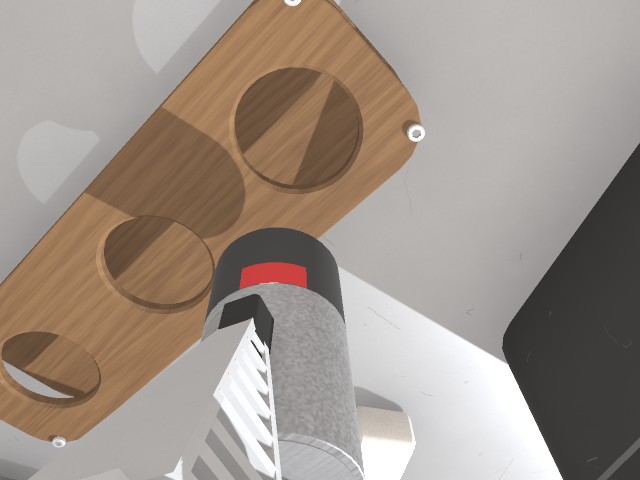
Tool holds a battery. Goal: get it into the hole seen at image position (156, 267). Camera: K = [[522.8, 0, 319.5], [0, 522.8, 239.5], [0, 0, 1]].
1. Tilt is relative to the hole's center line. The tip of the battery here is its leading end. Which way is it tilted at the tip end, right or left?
left
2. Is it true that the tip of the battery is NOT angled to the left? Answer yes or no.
no
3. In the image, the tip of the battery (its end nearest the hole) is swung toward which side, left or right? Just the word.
left
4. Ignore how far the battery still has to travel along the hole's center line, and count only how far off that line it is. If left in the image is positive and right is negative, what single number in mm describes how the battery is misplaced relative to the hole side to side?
-34 mm
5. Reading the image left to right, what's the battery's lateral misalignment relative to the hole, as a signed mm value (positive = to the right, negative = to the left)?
+34 mm
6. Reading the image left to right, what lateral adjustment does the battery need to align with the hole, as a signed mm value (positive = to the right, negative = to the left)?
-34 mm
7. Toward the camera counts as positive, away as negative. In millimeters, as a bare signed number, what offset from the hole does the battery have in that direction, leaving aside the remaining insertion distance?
20
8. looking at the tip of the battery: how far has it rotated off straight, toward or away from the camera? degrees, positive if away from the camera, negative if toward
-2°
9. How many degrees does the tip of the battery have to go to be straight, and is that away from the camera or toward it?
2°, away from the camera
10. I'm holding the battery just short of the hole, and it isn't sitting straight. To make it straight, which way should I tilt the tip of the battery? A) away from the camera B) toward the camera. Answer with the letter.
A
